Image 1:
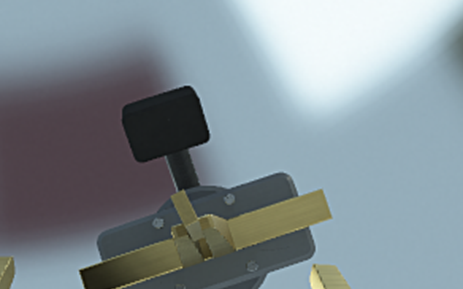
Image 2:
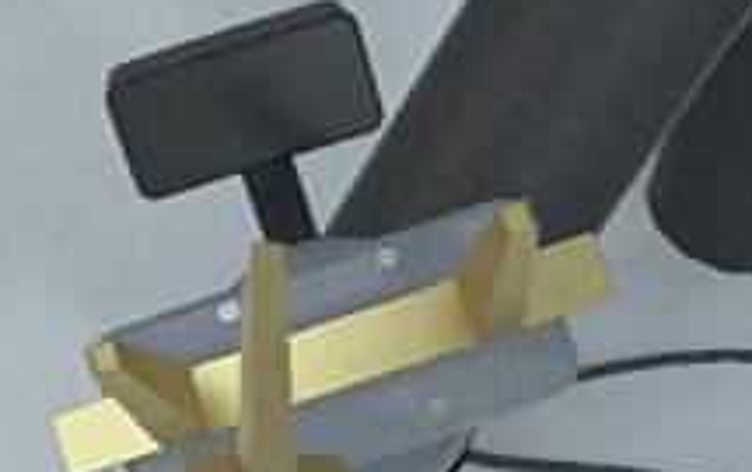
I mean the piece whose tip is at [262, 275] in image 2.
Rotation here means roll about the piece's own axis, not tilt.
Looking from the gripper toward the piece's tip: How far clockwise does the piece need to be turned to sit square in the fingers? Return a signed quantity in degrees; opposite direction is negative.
-8
